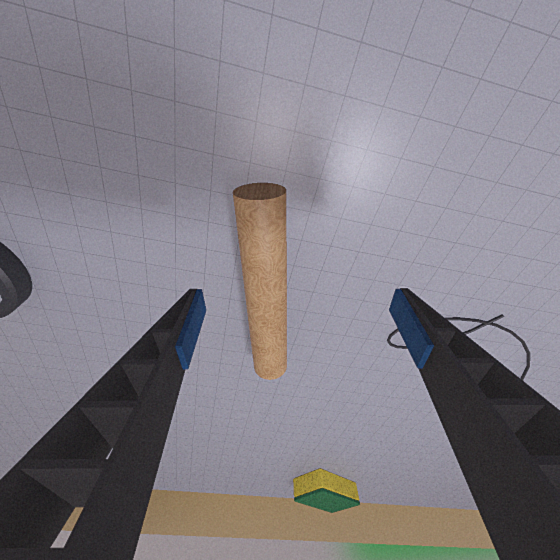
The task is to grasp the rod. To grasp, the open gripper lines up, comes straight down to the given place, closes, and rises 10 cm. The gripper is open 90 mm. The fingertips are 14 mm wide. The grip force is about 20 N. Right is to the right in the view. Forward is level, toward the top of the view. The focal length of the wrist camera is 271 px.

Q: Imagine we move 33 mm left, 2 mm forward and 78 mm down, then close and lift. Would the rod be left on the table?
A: No.
